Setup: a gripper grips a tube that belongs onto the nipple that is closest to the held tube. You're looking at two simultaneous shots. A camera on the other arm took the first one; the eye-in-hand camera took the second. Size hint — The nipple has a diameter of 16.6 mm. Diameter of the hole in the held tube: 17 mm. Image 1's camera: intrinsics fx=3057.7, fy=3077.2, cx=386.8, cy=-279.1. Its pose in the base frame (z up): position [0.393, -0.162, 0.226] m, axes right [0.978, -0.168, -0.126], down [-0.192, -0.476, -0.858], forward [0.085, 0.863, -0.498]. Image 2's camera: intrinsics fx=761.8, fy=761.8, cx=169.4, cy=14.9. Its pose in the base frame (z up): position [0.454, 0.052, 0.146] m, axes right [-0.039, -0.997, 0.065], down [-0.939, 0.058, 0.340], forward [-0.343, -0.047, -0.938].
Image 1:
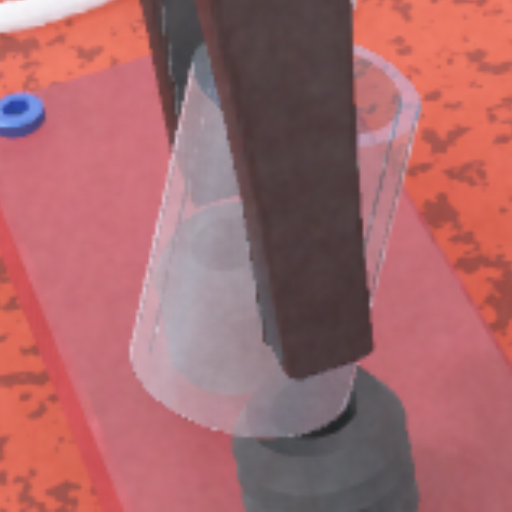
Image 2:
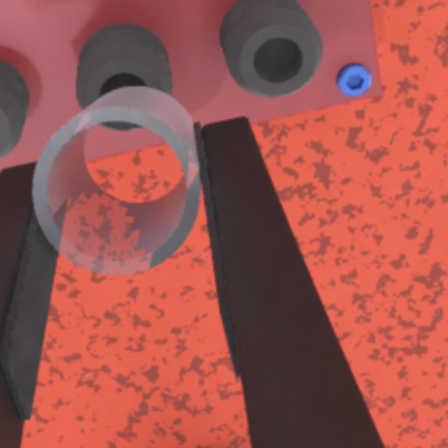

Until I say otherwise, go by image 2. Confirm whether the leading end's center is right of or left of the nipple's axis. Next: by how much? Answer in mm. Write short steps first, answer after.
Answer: Leading end at [136, 149], nipple at [124, 95]
Gap along the axis ≈ 7.5 mm
Pushed straight on, it lands at [135, 127]
Its miss has a component of 10.2 px right
Scale that way ≈ 5.95 px/mm
Offset = 10.2 / 5.95 = 1.7 mm
=> 1.7 mm right
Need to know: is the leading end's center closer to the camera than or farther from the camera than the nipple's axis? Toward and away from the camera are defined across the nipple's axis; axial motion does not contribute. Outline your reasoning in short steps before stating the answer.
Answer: Image 2: leading end at [136, 149], nipple at [124, 95]
Image 1: leading end at [240, 371], nipple at [314, 407]
Let g be the gap along the axis, d the offset away from image 2's camera, and s the offset to the right in image 2
s ≈ 1.7 mm
In image 2 it looks 8.7 mm out along the axis: 0.44 g + 0.9 d - 0.01 s = 8.7
In image 1 it looks 4.4 mm out along the axis: 0.74 g - 0.67 s = 4.4
Solving: g = 7.5 mm, d = 6.0 mm
=> Farther
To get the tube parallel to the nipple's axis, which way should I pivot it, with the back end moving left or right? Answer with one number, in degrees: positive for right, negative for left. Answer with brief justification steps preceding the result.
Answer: Leading end at [136, 149]
20 mm back along its center line: [124, 174]
If it were straight, that would be at [140, 224]
The difference has a component of 14.1 px left
At about 7.42 px/mm, that's 14.1 / 7.42 = 1.9 mm
Its back end leans asin(1.9 / 20) = 5° that way, so its leading end points right
=> 5
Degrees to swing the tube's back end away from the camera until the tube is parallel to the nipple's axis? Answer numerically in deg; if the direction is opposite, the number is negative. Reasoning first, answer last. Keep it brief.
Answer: Leading end at [136, 149]
20 mm back along its center line: [124, 174]
If it were straight, that would be at [140, 224]
The difference has a component of 44.5 px closer to the camera
At about 6.35 px/mm, that's 44.5 / 6.35 = 7.0 mm
Its back end leans asin(7.0 / 20) = 20° that way, so its leading end points farther from the camera
=> 20
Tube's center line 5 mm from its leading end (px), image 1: [250, 324]
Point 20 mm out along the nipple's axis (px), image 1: [283, 239]
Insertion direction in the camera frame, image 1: [0.13, 0.86, 0.50]
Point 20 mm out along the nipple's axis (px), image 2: [125, 157]
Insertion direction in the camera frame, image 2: [-0.06, -0.34, 0.94]
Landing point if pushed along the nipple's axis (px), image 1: [252, 432]
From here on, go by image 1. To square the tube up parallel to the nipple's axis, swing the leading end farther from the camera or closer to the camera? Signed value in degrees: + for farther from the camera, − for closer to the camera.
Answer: 5
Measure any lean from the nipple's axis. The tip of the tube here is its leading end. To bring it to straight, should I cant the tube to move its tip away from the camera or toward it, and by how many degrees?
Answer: Tip away from the camera, 5°
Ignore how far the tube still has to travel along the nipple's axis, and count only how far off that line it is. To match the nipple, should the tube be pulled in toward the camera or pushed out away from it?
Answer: Pushed out
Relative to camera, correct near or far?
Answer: Far
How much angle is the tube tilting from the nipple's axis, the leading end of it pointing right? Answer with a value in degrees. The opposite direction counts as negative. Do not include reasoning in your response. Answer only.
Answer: -21
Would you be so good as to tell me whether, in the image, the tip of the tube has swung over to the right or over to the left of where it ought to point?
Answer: It has swung 21° over to the left.
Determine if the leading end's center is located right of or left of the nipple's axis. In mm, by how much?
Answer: 6.1 mm left
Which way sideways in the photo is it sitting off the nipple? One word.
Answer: left
